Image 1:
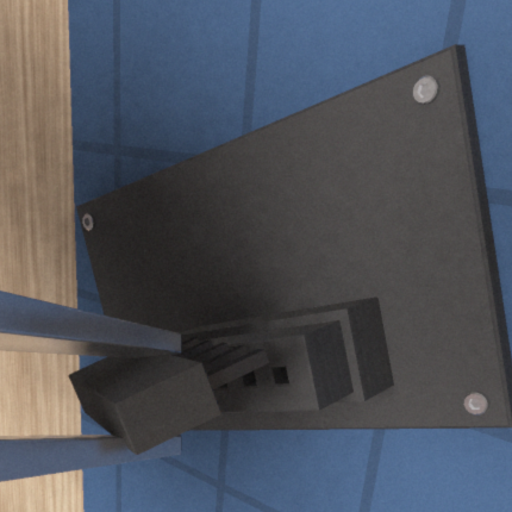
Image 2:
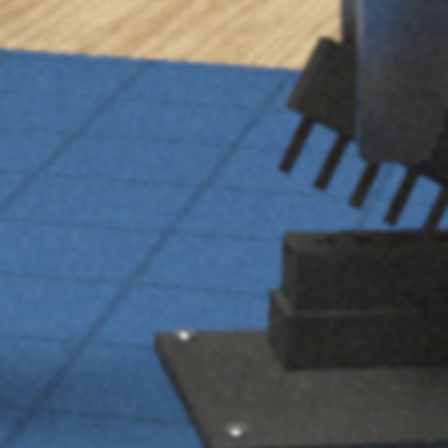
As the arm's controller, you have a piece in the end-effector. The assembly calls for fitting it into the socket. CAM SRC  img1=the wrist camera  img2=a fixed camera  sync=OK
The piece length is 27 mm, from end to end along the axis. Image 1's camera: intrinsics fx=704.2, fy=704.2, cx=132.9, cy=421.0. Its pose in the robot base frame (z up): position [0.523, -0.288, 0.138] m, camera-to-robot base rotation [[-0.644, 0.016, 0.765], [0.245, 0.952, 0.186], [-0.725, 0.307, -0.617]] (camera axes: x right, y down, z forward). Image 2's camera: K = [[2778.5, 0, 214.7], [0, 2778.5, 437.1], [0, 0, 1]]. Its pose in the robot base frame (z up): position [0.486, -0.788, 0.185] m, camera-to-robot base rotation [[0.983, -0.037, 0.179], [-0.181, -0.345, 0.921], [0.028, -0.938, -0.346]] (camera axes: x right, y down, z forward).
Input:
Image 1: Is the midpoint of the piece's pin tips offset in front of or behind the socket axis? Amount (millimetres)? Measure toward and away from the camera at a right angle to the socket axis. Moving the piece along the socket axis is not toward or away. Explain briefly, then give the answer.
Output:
Image 1: leading end at (226, 348), socket at (218, 380)
Image 2: leading end at (353, 207), socket at (403, 238)
Let g be the gap along the axis, d the offset away from image 1's camera, and s the offset downward in image 1
s ≈ -5.4 mm
In image 1 it looks -3.8 mm out along the axis: 0.7 g + 0.72 d + 0.02 s = -3.8
In image 2 it looks -10.1 mm across the axis (right is positive): 0.89 d - 0.45 s = -10.1
Solving: g = 9.2 mm, d = -14.1 mm
Answer: 14.1 mm in front
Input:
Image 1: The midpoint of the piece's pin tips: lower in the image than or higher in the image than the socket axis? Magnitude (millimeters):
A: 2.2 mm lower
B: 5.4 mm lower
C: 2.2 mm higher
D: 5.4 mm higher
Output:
D
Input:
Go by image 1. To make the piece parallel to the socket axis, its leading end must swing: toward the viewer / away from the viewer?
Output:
Away
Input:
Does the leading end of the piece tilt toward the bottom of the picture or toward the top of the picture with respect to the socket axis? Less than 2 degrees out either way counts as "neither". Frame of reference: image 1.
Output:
Up
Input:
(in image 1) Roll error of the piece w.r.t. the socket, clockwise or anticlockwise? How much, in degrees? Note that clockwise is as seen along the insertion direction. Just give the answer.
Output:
1 degree clockwise
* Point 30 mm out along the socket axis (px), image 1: (113, 424)
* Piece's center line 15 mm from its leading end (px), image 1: (156, 381)
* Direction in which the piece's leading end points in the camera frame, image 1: [0.89, -0.43, 0.17]
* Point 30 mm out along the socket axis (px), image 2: (410, 93)
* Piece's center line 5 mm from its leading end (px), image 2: (364, 184)
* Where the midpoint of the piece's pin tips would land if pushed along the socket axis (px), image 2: (351, 251)
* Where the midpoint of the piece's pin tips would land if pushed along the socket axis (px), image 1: (256, 337)
